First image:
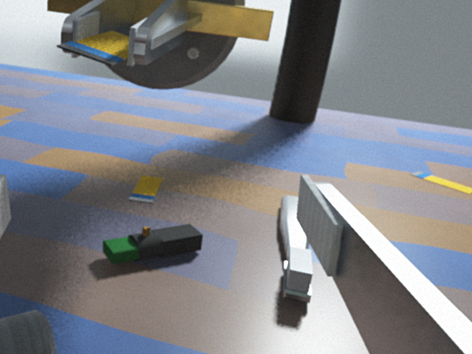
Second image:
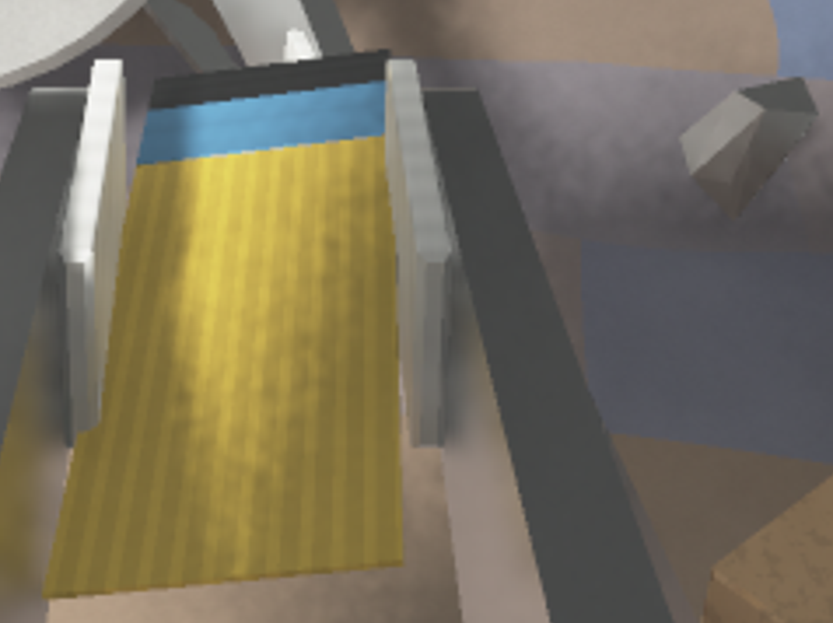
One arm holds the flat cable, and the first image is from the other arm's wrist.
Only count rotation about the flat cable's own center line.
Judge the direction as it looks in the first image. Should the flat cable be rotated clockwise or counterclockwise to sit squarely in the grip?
counterclockwise
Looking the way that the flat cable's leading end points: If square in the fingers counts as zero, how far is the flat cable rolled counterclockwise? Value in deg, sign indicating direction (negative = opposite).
10.0
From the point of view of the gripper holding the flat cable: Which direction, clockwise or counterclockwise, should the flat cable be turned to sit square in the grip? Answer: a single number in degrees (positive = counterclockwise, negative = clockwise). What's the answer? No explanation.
-10.0
